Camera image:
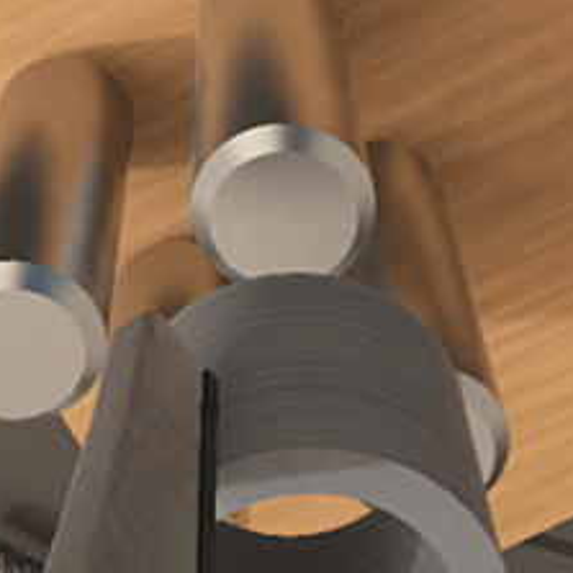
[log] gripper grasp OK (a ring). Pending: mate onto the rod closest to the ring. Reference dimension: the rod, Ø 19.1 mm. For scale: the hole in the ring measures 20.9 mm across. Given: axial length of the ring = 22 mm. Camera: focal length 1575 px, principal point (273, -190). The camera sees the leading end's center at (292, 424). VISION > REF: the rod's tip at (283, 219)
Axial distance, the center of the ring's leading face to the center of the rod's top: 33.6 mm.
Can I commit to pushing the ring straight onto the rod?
Yes. It's lined up and straight, so guide it straight on.
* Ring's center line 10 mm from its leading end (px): (298, 508)
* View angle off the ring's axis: 36°
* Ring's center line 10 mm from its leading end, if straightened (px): (298, 508)
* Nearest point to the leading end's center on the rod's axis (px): (298, 426)
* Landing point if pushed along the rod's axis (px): (278, 218)
